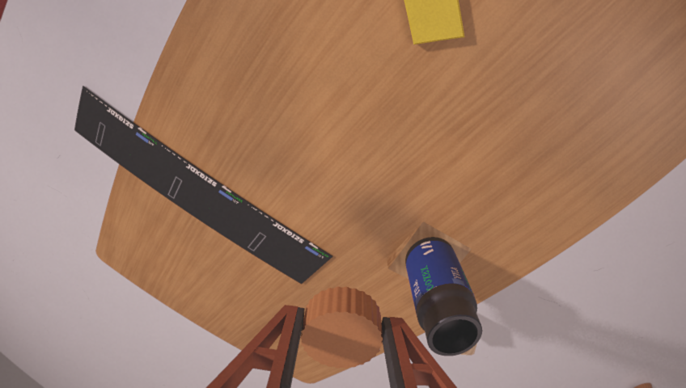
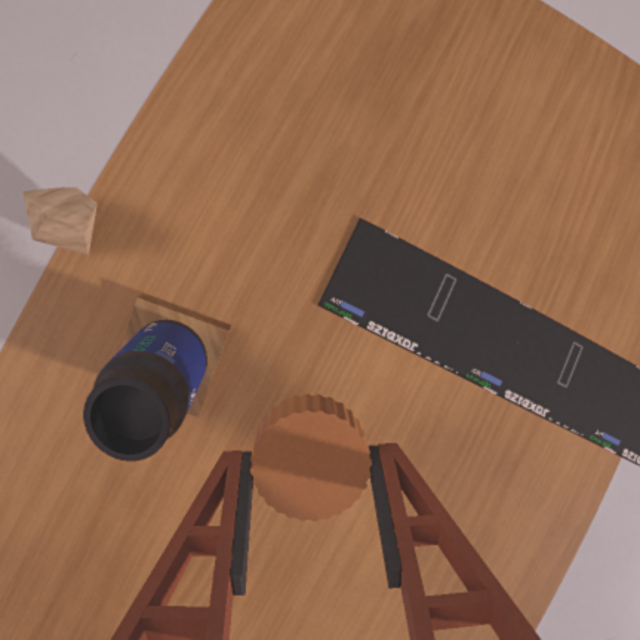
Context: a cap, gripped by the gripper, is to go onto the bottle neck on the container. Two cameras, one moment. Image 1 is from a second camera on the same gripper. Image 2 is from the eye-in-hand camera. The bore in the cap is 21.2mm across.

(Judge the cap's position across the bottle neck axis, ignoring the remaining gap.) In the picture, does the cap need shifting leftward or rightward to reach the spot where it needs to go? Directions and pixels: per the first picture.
It needs shifting rightward.
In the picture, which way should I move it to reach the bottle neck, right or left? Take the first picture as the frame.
right
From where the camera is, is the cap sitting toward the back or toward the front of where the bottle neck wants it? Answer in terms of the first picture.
front
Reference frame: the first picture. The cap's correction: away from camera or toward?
Away from the camera.
